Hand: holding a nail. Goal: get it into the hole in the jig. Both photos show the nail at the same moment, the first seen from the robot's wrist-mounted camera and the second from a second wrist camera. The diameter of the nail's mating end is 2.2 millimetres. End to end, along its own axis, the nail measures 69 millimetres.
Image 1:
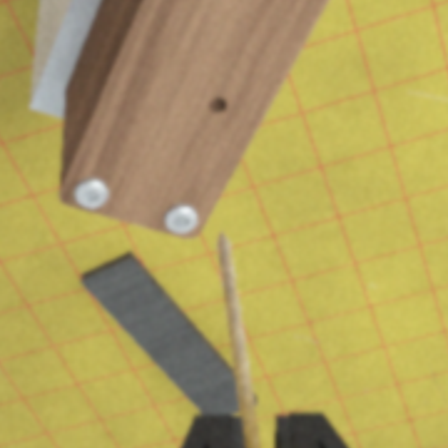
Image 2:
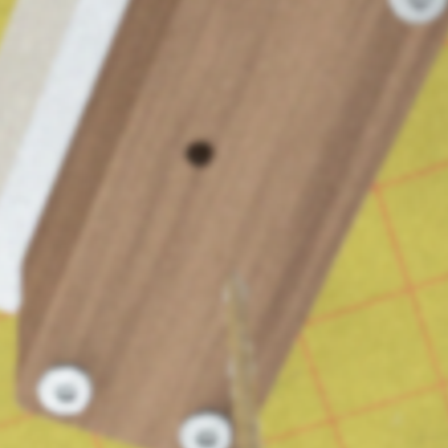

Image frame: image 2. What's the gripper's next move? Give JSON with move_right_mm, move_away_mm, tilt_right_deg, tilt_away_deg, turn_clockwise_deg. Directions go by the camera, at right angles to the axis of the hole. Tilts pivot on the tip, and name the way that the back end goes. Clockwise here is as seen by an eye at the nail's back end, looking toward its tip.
{"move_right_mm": -1.5, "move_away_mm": 1.5, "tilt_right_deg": 2, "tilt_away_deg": -6, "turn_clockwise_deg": 0}
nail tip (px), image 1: [221, 231]
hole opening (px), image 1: [217, 105]
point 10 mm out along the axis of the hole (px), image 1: [220, 139]
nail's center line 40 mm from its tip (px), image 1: [246, 400]
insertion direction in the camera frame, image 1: [-0.02, -0.70, 0.71]
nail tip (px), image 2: [233, 268]
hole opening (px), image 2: [199, 153]
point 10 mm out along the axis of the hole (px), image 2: [205, 190]
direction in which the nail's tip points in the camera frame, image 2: [0.00, -0.58, 0.81]
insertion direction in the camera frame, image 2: [-0.02, -0.49, 0.87]
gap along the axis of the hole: 33 mm
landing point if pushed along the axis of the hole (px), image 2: [210, 139]
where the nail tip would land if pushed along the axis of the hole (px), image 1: [210, 113]
